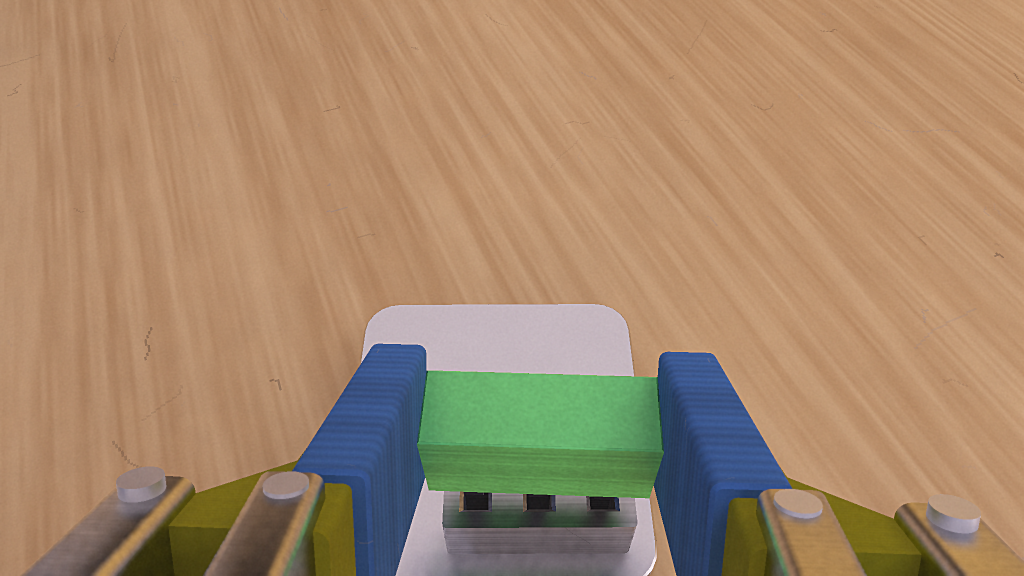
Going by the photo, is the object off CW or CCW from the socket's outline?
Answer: It's off 3° CW.

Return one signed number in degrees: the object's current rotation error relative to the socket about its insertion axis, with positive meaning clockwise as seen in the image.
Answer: 3

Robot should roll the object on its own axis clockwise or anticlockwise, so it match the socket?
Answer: anticlockwise

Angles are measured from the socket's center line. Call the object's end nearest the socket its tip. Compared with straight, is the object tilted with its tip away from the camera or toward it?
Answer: It's tilted with its tip away from the camera.

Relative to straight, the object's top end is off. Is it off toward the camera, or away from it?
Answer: toward
